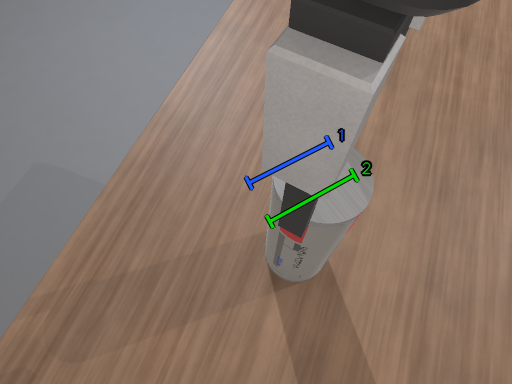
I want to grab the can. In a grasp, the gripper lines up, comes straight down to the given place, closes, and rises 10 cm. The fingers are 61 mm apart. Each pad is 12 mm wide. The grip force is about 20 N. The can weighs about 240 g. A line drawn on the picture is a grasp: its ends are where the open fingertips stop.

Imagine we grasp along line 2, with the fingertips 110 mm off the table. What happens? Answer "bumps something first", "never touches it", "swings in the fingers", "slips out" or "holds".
holds
